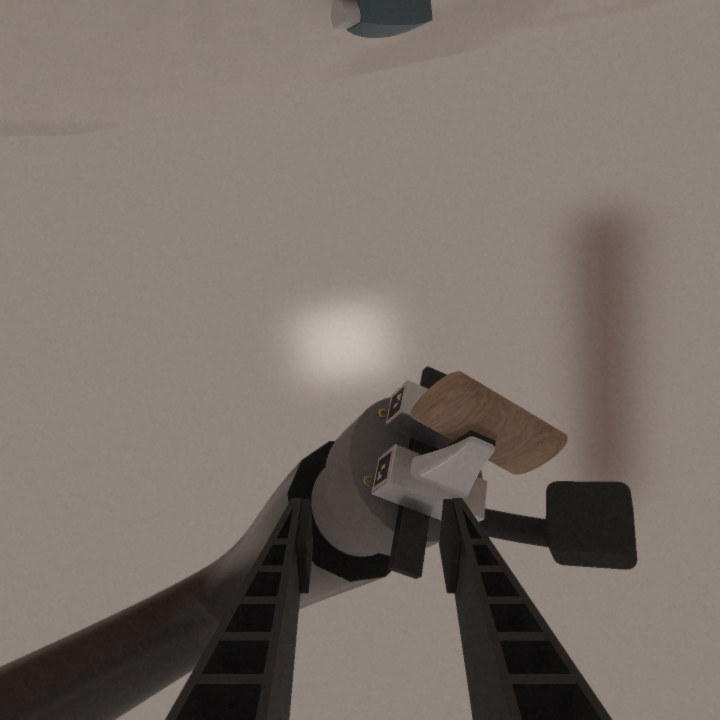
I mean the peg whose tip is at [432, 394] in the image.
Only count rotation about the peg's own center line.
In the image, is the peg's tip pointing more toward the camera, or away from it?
Toward
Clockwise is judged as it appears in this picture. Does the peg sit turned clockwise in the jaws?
No
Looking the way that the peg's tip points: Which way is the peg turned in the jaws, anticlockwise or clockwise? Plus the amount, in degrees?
Clockwise, 7°
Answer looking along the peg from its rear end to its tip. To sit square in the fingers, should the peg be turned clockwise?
No
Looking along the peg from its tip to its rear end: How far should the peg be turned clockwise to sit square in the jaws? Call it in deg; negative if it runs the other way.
7
